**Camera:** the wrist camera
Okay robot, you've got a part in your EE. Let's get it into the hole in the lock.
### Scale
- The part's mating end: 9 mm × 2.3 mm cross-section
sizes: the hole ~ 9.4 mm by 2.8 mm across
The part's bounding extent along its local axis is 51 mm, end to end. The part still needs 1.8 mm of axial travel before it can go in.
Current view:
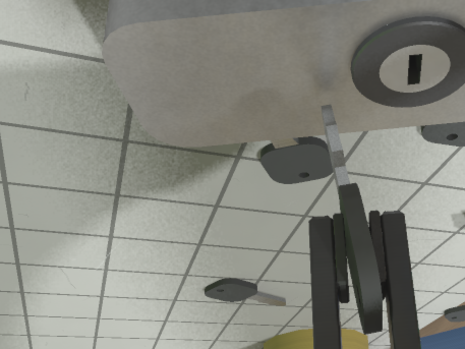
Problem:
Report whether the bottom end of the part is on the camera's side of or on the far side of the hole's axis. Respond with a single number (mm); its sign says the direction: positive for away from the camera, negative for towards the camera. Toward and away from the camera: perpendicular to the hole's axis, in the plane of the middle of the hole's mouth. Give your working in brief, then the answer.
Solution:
Tip at (326, 109), hole at (414, 69)
Gap along the axis ≈ 1.8 mm
Pushed straight in, it lands at (325, 102)
Its miss has a component of 20.5 px away from the camera
Scale that way ≈ 2.95 px/mm
Offset = 20.5 / 2.95 = 6.9 mm
=> 6.9

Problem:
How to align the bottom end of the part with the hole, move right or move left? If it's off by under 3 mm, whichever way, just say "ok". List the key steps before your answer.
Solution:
Tip at (326, 109), hole at (414, 69)
Gap along the axis ≈ 1.8 mm
Pushed straight in, it lands at (325, 102)
Its miss has a component of 92.1 px left
Scale that way ≈ 4.63 px/mm
Offset = 92.1 / 4.63 = 19.9 mm
=> right

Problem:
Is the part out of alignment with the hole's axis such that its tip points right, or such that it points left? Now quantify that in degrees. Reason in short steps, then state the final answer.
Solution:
Tip at (326, 109)
50 mm back along its center line: (372, 315)
If it were straight, that would be at (344, 330)
The difference has a component of 31.3 px right
At about 5.6 px/mm, that's 31.3 / 5.6 = 5.6 mm
Its tail end leans asin(5.6 / 50) = 6° that way, so its tip points left
=> 6° left

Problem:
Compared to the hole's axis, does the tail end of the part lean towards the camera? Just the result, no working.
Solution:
yes

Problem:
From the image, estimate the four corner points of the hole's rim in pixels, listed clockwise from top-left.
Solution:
(409, 54), (422, 53), (419, 83), (407, 84)

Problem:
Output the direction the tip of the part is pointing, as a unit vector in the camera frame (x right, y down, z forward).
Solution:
[-0.18, -0.81, 0.56]

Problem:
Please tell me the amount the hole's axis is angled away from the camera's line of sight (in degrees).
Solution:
50

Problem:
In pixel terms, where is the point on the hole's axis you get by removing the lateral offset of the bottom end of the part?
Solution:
(415, 76)
